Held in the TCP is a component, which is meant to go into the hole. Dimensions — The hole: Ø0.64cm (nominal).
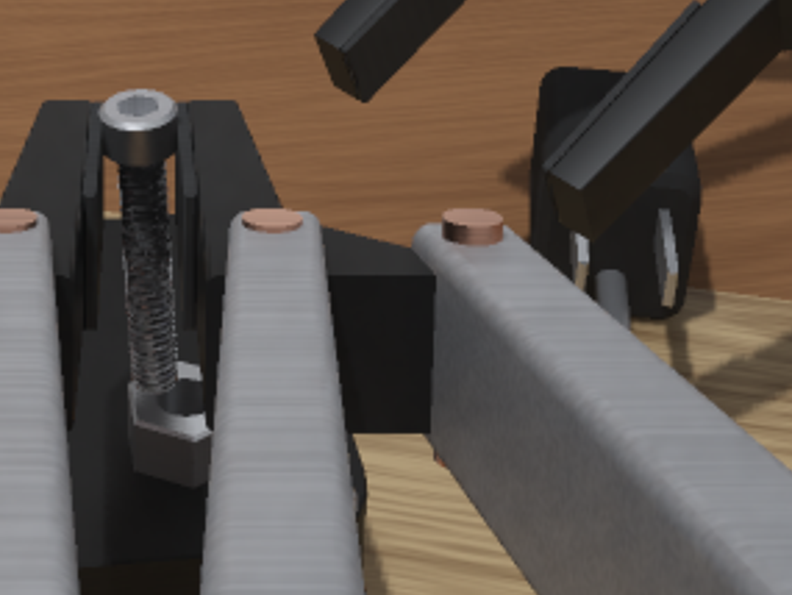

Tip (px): (155, 380)
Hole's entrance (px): (185, 397)
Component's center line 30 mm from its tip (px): (139, 137)
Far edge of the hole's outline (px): (185, 378)
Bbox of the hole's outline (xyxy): [155, 378, 215, 416]
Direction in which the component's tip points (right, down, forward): [0.05, 0.89, 0.45]
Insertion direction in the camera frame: [0.00, 0.90, 0.44]
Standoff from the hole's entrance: 1.7 mm
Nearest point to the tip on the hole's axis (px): (185, 384)
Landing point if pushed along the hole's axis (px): (154, 393)

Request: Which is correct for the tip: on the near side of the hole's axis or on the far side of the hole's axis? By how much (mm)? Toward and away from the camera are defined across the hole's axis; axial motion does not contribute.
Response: Far side, 0.6 mm

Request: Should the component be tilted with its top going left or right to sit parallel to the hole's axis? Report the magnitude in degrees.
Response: Right, 3 deg

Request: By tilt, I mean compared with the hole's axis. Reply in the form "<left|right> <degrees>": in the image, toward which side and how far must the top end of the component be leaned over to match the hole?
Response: right 3
